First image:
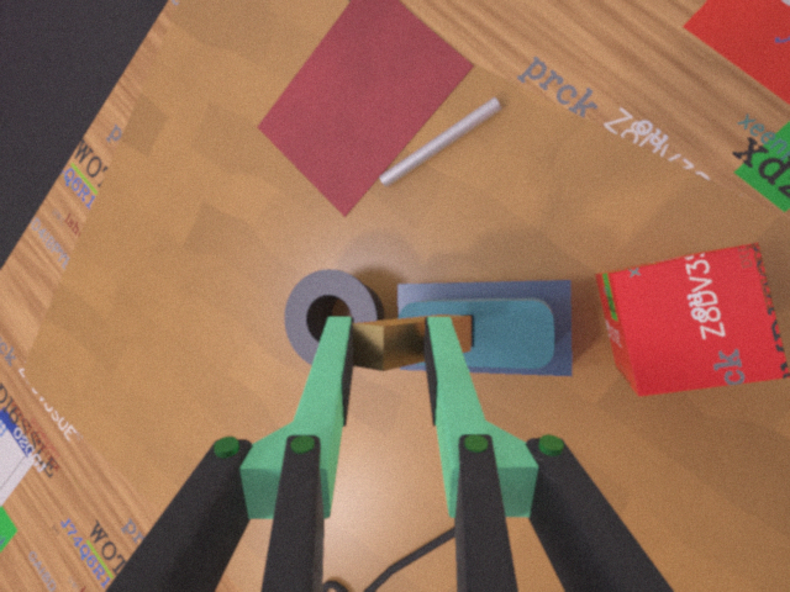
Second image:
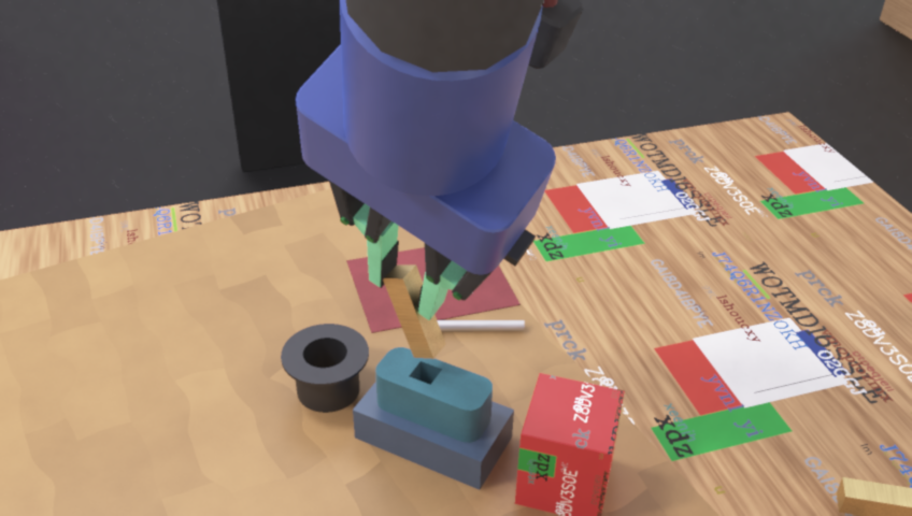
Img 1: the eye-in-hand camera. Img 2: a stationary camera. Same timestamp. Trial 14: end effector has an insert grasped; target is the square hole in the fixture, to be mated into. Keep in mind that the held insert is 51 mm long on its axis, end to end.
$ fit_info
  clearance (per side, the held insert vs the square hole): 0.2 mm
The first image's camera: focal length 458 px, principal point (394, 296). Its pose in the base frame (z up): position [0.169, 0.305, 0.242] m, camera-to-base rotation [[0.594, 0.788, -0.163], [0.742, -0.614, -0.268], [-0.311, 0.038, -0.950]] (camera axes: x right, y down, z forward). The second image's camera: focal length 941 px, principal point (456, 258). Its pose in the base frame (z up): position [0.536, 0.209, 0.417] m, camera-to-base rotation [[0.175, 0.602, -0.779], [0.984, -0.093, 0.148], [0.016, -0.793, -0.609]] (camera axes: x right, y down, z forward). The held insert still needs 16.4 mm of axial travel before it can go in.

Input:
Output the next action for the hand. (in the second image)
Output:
Tilt the insert's back end 18° to the right and 11° toward the viewer, pivoting on its tip. Move the insert 2 mm to the left. Then push it straight in.
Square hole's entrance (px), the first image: (458, 330)
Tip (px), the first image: (455, 332)
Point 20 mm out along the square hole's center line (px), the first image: (448, 336)
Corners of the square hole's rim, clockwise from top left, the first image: (441, 314), (474, 314), (474, 347), (442, 346)
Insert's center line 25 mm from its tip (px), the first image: (417, 338)
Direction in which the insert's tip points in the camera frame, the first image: [0.64, -0.03, 0.77]
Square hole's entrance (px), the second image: (425, 372)
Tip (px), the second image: (429, 350)
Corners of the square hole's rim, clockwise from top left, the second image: (420, 361), (442, 369), (430, 384), (408, 376)
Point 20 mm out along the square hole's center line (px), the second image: (425, 346)
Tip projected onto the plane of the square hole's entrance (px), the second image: (429, 372)
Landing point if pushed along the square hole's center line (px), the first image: (463, 327)
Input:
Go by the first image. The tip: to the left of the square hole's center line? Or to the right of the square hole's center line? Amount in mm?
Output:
2 mm right
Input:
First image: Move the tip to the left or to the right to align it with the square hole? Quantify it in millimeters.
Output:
2 mm left
